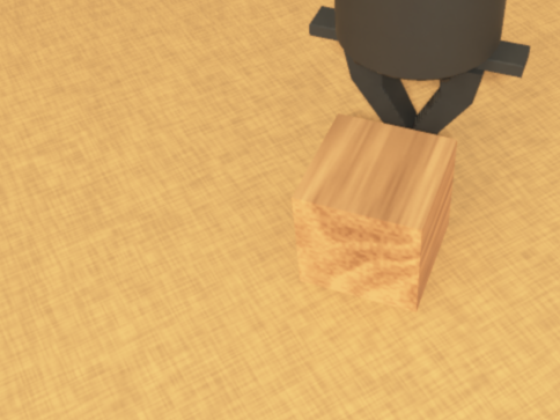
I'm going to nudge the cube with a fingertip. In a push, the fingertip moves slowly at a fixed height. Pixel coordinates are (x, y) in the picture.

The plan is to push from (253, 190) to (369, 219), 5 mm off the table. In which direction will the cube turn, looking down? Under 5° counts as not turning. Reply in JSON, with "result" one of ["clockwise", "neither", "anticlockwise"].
{"result": "clockwise"}
